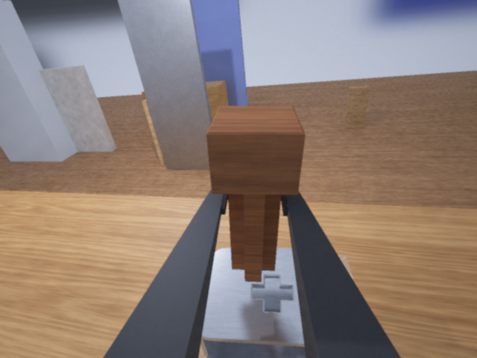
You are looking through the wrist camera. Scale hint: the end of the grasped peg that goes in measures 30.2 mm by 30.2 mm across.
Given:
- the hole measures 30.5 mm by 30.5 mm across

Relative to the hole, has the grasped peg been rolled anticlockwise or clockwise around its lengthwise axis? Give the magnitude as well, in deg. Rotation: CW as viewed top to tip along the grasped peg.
anticlockwise, 3°
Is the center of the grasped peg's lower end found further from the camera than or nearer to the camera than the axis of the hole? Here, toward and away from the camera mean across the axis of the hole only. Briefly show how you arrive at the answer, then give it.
Tip at (253, 263), hole at (272, 292)
Gap along the axis ≈ 27.6 mm
Pushed straight in, it lands at (256, 288)
Its miss has a component of 4.8 px further from the camera
Scale that way ≈ 1.16 px/mm
Offset = 4.8 / 1.16 = 4.1 mm
Final answer: further
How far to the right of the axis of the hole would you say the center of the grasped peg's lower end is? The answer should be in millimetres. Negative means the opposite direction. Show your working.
Tip at (253, 263), hole at (272, 292)
Gap along the axis ≈ 27.6 mm
Pushed straight in, it lands at (256, 288)
Its miss has a component of 15.6 px to the left
Scale that way ≈ 1.31 px/mm
Offset = 15.6 / 1.31 = 11.9 mm
Final answer: -11.9
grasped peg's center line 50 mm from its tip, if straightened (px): (246, 208)
